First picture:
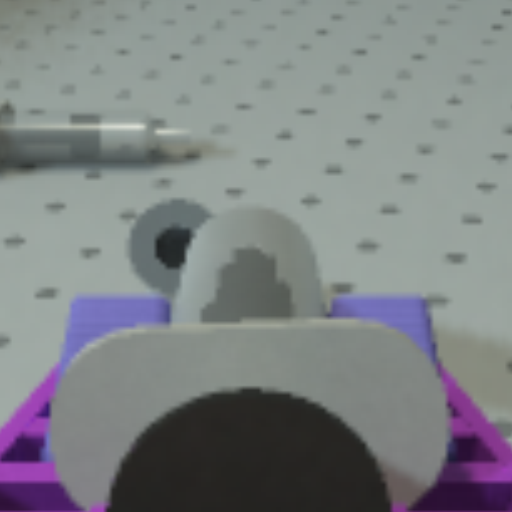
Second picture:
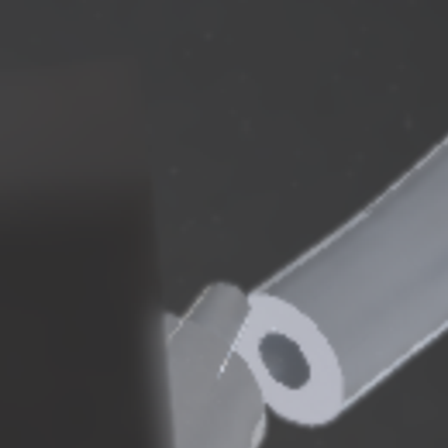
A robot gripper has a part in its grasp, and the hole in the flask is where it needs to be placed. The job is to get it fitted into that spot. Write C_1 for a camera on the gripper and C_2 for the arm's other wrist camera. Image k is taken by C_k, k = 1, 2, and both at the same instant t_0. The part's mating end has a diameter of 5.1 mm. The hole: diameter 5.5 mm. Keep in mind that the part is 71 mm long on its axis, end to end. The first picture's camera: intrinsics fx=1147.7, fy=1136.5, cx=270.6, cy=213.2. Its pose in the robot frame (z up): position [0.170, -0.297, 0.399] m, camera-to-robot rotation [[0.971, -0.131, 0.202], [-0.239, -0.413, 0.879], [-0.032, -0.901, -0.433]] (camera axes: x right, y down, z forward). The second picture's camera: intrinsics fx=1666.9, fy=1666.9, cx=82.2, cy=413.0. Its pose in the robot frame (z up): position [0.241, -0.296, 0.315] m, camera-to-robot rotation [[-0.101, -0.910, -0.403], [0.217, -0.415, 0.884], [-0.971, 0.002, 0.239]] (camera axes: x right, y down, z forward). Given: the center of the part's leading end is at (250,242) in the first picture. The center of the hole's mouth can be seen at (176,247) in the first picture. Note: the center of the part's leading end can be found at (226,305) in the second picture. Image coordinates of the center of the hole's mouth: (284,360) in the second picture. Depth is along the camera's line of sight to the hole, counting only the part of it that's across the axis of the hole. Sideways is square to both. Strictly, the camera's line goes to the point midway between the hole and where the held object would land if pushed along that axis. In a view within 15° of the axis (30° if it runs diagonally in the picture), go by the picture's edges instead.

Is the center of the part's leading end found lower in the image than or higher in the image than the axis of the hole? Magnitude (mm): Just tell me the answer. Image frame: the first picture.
0.3 mm lower
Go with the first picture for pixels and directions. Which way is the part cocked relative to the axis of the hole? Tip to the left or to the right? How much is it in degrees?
1° left
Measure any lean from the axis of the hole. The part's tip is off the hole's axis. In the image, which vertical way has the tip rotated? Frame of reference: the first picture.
Up
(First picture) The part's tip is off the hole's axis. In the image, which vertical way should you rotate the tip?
Down
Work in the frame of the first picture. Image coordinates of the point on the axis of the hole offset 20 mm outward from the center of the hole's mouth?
(160,224)
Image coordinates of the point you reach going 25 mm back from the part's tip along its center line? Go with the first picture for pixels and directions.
(250,304)
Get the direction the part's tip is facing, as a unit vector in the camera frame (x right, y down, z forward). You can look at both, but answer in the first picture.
[-0.02, -0.23, 0.97]
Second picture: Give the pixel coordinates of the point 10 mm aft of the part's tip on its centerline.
(180,378)
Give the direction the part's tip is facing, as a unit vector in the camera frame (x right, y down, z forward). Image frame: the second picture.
[0.40, -0.59, 0.71]
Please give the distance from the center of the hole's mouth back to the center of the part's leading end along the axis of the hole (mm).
6.6
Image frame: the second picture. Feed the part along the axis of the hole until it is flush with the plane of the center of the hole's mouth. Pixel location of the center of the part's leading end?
(281,266)
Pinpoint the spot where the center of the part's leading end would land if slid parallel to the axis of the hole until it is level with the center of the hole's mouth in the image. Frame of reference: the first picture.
(252,249)
